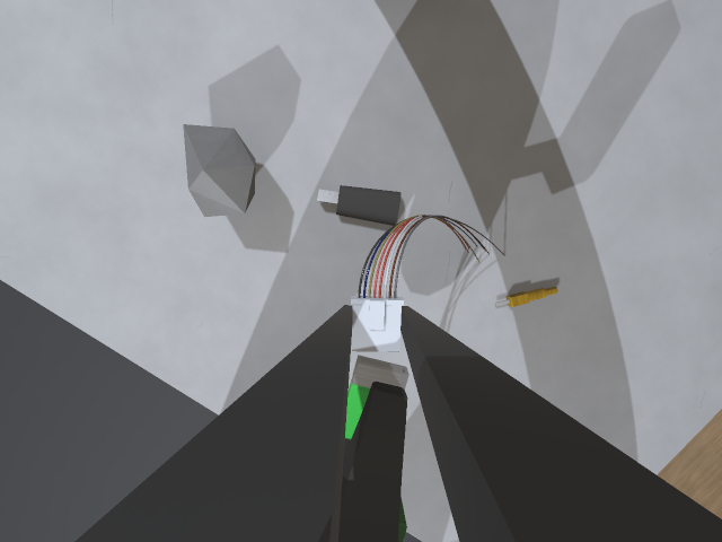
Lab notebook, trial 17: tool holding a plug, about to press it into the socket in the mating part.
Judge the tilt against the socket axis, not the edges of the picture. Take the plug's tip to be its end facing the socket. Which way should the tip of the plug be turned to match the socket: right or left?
Left

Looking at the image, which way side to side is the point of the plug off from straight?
Right

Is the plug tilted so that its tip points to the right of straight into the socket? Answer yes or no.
yes

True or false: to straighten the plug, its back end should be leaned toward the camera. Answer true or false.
false

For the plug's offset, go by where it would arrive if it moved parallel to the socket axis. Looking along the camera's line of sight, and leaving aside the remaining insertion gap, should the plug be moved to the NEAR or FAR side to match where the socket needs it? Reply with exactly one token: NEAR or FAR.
FAR

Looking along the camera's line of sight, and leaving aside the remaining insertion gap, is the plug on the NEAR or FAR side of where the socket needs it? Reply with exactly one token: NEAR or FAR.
NEAR

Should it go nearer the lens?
No

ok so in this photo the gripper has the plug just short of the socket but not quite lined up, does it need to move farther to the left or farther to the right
farther to the right

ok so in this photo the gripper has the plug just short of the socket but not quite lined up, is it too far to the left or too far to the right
too far to the left

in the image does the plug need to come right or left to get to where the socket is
right
